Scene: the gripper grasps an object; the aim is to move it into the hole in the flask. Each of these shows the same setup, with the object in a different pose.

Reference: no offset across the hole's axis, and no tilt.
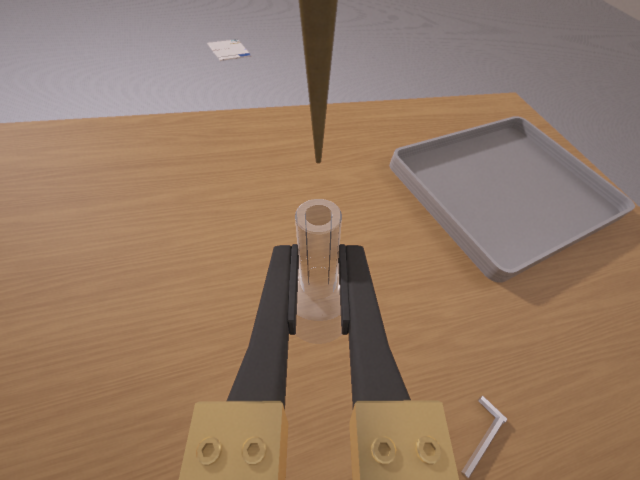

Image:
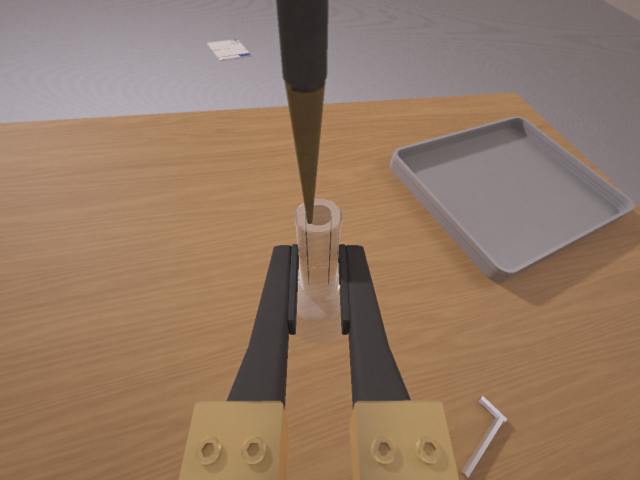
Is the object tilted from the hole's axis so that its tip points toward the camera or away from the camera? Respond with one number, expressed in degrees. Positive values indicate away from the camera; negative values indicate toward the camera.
0
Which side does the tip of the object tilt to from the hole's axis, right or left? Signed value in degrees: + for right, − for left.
0
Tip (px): (309, 222)
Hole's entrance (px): (318, 214)
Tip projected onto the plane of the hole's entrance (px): (310, 237)
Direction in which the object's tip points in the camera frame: [0.00, 0.60, 0.80]

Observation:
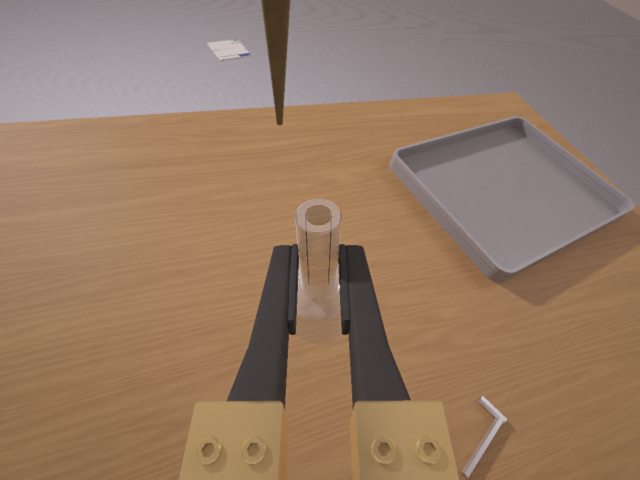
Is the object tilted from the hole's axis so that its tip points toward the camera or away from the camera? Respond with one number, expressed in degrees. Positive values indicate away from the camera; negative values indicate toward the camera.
-1
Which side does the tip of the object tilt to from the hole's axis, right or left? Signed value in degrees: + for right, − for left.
-4
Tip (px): (279, 123)
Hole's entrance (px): (318, 214)
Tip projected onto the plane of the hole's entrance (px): (288, 206)
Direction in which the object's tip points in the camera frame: [-0.06, 0.62, 0.78]
